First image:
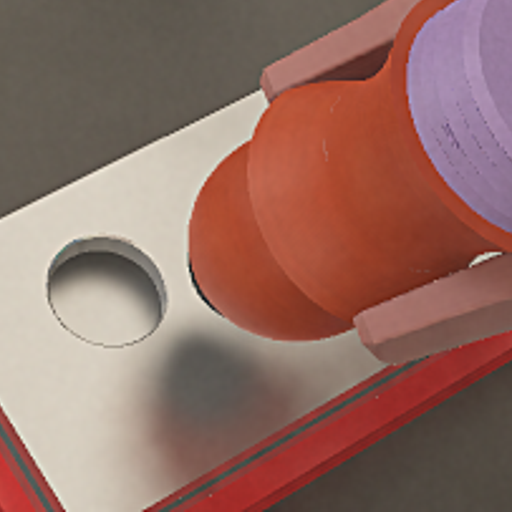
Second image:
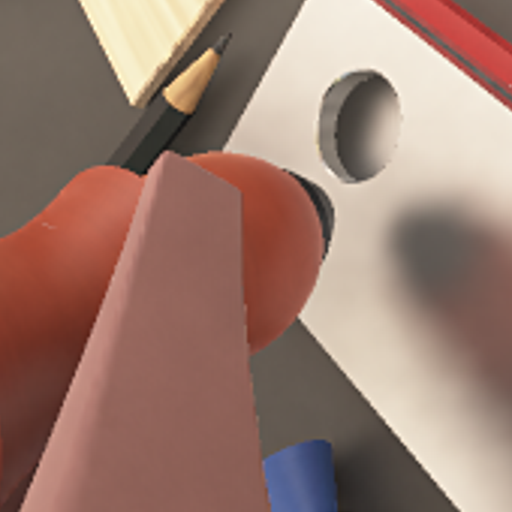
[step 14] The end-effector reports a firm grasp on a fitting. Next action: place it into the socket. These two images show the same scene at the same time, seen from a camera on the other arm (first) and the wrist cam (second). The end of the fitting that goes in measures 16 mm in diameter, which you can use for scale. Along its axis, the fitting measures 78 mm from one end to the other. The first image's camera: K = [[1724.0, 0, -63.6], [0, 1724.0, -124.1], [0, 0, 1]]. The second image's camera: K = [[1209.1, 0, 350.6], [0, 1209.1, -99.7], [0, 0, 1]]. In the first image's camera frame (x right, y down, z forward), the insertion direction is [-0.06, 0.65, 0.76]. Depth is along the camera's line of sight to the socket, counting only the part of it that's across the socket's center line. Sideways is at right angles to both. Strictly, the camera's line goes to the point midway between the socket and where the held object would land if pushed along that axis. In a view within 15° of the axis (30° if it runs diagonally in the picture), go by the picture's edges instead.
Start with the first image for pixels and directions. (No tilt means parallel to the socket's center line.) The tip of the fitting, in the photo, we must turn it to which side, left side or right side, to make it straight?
right
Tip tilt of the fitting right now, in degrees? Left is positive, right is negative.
+21.8°
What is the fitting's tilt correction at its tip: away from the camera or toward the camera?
The tip needs 1.9° toward the camera.
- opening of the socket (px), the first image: (107, 289)
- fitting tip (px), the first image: (218, 277)
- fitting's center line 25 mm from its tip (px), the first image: (313, 226)
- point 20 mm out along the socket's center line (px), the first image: (125, 224)
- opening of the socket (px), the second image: (356, 125)
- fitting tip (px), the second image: (311, 211)
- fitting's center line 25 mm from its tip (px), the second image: (189, 266)
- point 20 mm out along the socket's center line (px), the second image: (270, 106)
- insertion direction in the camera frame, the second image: [0.66, 0.27, 0.70]
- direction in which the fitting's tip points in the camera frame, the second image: [0.64, -0.10, 0.76]
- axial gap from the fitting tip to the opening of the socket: 12.1 mm
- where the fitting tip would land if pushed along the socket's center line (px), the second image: (363, 218)
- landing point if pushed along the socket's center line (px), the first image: (204, 315)
